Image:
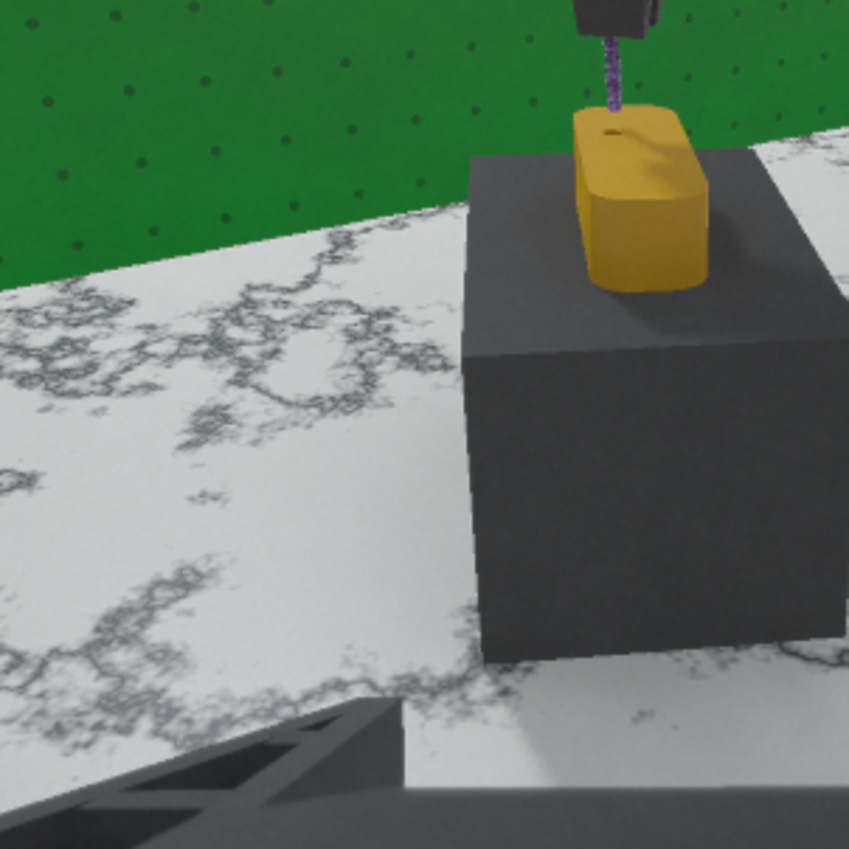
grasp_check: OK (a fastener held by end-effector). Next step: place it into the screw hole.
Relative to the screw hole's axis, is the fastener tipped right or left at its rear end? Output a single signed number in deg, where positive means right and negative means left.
-3
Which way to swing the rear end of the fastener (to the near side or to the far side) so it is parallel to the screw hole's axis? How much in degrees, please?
Unclear from this view: probably between 10° to the near side and 21° to the far side. A closer look or another angle would help.
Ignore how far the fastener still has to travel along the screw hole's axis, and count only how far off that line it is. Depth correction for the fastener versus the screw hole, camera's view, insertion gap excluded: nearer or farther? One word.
nearer
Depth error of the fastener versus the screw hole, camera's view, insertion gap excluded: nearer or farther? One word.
farther
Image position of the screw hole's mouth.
(613, 132)
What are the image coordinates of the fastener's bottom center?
(614, 110)
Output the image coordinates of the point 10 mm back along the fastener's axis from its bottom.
(612, 61)
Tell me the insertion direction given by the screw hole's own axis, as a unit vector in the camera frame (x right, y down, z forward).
[-0.01, 0.90, 0.43]
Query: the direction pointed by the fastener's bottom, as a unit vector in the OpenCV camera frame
[0.04, 0.91, 0.42]
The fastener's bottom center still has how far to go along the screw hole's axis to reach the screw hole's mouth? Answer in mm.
3.2 mm
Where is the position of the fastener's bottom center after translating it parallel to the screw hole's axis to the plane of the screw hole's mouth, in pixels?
(615, 126)
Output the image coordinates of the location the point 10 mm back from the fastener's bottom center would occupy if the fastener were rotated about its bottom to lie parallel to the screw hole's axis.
(614, 62)
